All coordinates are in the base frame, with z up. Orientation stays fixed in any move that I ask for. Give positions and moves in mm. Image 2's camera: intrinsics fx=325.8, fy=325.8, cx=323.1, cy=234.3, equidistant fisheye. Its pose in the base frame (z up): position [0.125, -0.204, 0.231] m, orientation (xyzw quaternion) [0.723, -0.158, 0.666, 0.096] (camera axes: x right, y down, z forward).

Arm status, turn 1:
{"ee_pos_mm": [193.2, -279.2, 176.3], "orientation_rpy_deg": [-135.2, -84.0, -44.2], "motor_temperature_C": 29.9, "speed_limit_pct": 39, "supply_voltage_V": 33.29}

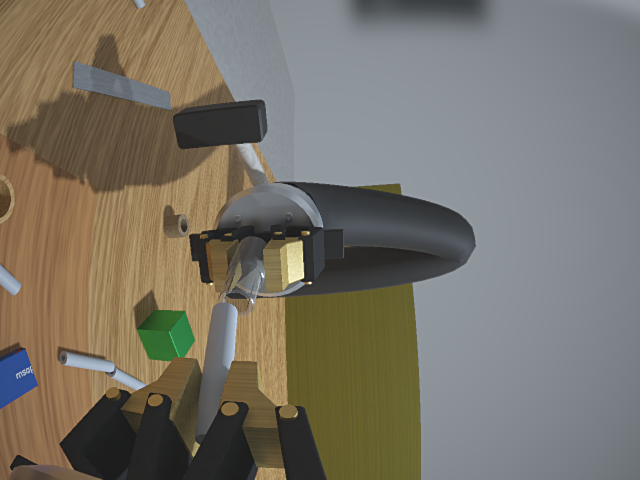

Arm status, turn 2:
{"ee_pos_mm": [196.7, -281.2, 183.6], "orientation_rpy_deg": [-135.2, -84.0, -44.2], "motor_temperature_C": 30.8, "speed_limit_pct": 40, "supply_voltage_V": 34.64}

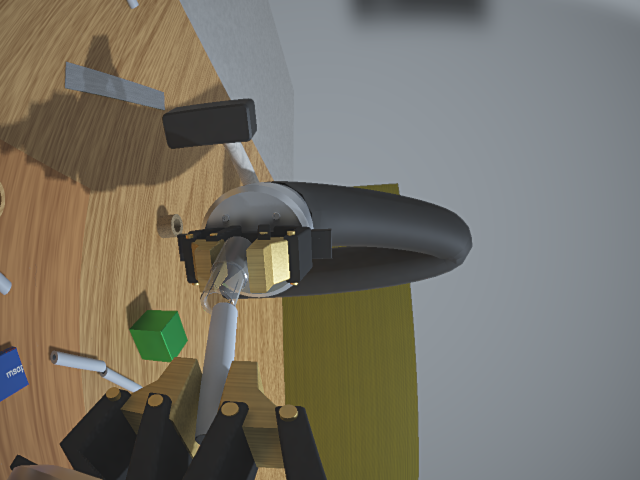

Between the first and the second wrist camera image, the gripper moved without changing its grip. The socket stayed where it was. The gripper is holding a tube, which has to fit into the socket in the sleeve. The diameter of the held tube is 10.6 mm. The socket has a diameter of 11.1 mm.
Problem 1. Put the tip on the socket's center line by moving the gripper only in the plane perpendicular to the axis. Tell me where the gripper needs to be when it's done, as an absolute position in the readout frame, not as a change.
[196.4, -281.9, 178.1]
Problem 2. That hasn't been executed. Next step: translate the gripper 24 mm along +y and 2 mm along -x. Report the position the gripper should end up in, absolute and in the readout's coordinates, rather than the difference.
[194.7, -257.2, 183.6]
